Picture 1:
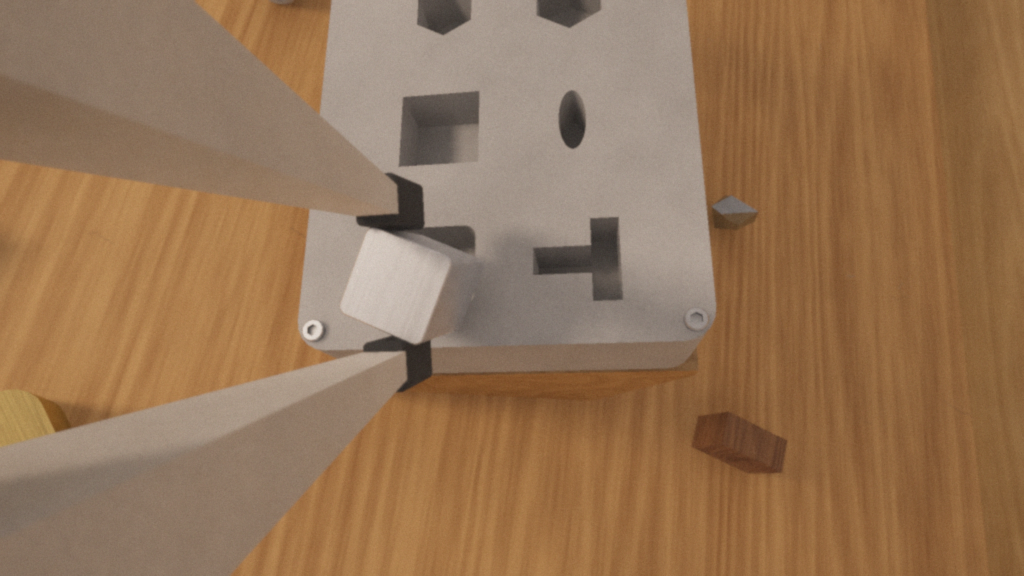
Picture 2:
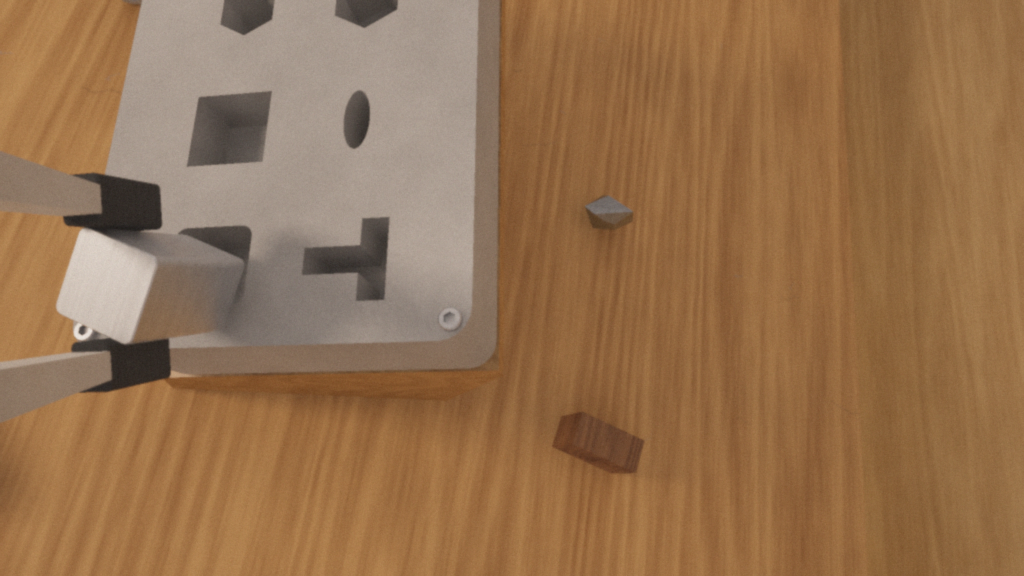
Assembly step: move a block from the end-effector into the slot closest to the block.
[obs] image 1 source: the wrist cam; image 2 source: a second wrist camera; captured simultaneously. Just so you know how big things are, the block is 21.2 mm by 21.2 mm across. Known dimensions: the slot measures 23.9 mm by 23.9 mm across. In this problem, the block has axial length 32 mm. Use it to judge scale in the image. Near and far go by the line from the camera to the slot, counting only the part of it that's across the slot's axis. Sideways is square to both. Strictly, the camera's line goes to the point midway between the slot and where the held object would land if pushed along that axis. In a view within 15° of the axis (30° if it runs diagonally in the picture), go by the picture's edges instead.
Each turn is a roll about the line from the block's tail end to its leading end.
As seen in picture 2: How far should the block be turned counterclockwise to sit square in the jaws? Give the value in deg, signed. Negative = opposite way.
25

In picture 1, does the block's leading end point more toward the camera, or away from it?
Away

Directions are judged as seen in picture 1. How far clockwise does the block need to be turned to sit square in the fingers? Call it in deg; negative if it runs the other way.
-25
